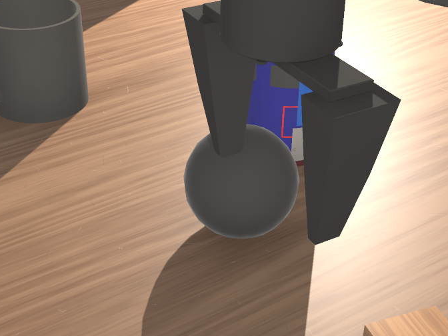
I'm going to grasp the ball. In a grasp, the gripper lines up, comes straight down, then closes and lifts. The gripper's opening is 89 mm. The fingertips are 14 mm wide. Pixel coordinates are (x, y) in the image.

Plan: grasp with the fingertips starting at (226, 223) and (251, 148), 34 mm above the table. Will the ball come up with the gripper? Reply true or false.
true
